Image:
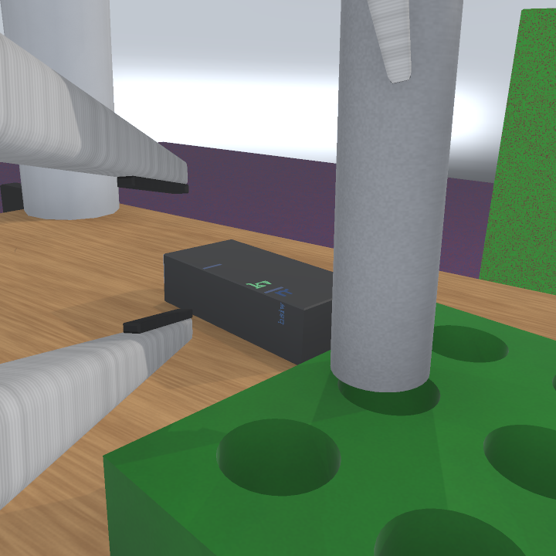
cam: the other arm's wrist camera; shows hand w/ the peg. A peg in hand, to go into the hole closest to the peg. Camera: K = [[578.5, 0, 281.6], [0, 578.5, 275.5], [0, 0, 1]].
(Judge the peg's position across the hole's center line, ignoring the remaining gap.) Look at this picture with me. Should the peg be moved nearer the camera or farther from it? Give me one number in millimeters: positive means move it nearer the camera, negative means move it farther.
+5.4 mm
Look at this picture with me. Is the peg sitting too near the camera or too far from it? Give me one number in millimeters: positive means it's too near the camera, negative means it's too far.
-5.4 mm
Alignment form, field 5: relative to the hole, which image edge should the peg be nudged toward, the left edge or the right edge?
Right edge
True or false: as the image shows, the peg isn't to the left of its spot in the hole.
False
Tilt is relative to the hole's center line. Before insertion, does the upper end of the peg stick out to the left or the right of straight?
left
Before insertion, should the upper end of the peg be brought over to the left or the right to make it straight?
right
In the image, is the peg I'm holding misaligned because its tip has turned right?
Yes
